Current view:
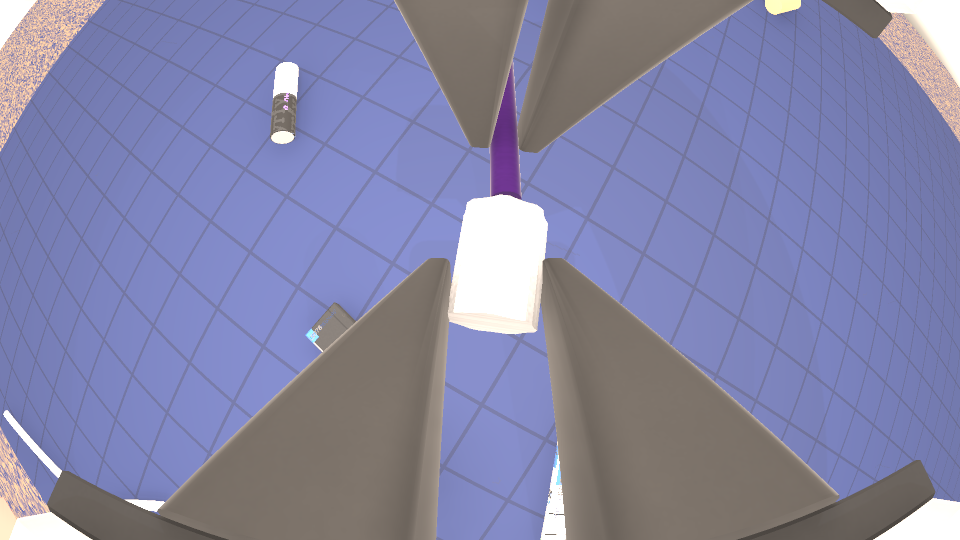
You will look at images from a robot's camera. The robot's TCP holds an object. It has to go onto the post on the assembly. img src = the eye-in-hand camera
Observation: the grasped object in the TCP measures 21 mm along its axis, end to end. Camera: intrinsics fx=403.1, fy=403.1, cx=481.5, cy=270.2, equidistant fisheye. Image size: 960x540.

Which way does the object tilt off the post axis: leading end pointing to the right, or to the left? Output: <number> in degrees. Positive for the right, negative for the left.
+8
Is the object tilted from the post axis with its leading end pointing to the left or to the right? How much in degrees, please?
8 degrees right
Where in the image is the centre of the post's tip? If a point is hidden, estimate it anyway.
[505, 199]
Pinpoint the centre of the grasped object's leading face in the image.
[505, 215]
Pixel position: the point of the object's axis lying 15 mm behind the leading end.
[495, 292]
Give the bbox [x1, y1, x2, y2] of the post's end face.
[490, 191, 521, 206]
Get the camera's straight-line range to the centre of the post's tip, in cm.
7.7 cm
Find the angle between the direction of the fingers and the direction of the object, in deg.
36
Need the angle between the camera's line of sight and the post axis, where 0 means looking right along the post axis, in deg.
61
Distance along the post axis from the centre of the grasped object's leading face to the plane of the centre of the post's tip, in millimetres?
3.5 mm
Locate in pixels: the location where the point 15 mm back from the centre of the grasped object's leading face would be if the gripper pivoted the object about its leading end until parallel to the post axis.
[507, 293]
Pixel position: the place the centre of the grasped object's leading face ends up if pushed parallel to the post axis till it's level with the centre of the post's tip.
[505, 199]
